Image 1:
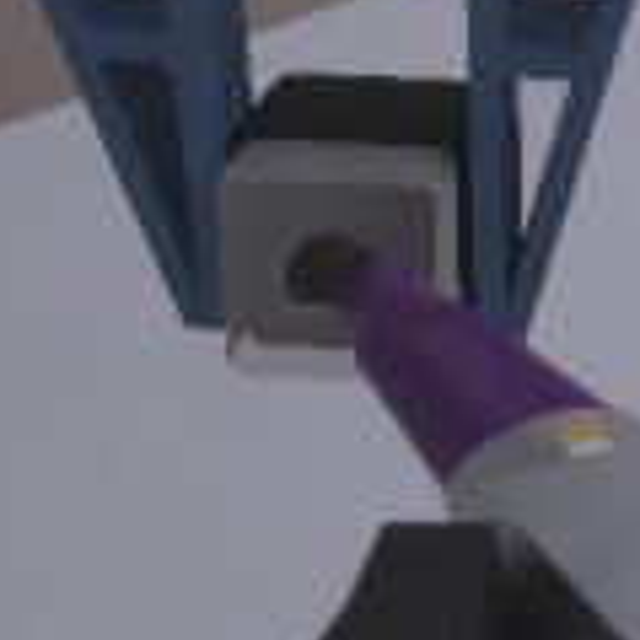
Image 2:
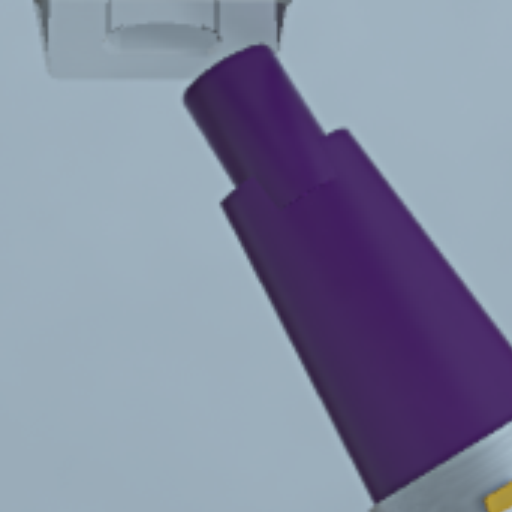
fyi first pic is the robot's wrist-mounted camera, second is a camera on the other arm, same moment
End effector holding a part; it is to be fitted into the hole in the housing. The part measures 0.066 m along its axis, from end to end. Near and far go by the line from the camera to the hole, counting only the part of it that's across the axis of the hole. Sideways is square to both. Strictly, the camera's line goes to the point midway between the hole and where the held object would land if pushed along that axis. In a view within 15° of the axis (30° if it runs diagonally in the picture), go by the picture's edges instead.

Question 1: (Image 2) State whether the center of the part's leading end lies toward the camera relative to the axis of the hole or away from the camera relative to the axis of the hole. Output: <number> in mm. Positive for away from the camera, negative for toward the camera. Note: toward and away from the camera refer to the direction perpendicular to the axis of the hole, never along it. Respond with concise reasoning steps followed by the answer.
Image 2: tip at (225, 73), hole at (162, 43)
Image 1: tip at (383, 303), hole at (331, 283)
Let g be the gap along the axis, d the offset away from image 2's camera, and s the offset to the right in image 2
s ≈ 4.3 mm
In image 2 it looks 2.0 mm out along the axis: 0.94 g + 0.33 d - 0.01 s = 2.0
In image 1 it looks -0.5 mm out along the axis: 0.42 g + 0.79 d - 0.44 s = -0.5
Solving: g = 1.9 mm, d = 0.7 mm
Answer: +0.7
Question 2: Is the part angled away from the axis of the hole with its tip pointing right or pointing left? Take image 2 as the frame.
left
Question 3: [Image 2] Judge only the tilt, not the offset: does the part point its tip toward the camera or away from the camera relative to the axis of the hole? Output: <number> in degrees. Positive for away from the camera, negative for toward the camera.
-1
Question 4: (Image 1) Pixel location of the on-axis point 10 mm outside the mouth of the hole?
(302, 335)
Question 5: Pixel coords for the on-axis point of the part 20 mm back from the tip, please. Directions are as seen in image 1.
(489, 409)
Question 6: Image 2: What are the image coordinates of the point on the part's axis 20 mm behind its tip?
(380, 319)
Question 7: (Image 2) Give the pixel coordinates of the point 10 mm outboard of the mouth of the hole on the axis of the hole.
(162, 184)
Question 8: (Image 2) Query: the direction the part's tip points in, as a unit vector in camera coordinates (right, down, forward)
[-0.51, -0.83, 0.22]
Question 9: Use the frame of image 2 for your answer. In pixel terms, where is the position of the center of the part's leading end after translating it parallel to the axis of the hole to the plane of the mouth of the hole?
(224, 47)
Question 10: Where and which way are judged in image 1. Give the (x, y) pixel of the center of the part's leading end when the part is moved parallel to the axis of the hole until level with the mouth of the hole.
(388, 294)
